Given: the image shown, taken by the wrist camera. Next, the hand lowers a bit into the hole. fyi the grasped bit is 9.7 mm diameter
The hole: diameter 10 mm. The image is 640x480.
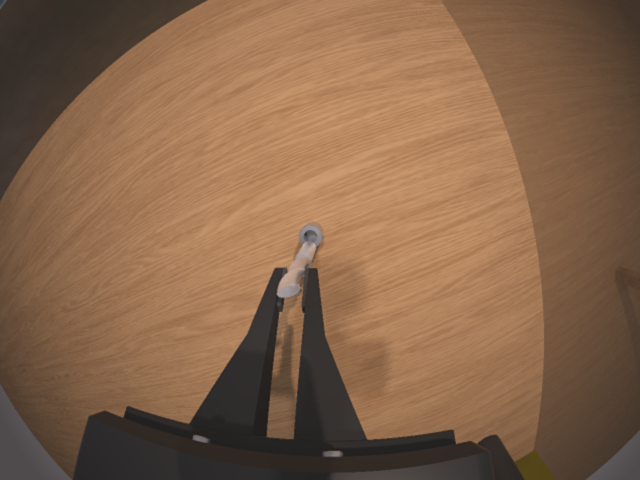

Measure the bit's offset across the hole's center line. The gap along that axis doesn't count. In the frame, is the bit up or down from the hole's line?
It's down from the line in the frame.

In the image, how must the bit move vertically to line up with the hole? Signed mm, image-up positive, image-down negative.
+7.5 mm
